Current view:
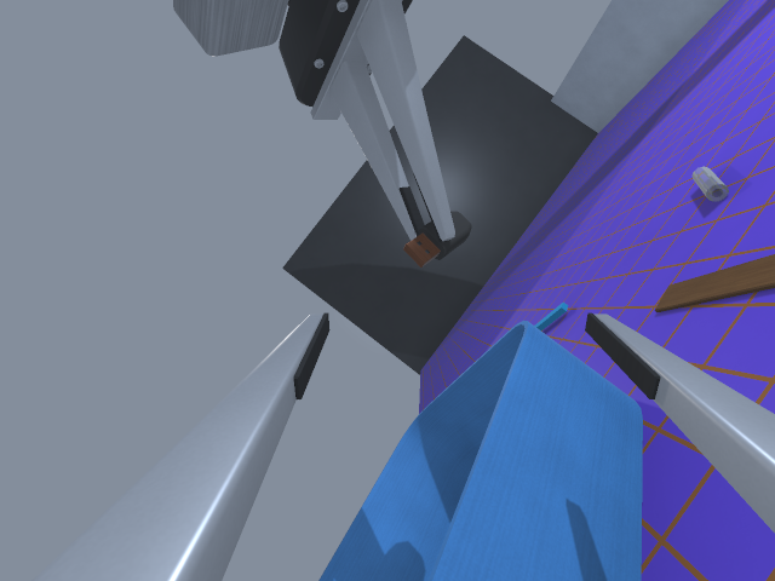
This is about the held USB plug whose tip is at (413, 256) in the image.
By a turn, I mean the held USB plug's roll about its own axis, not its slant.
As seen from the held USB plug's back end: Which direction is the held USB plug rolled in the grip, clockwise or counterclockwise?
Clockwise
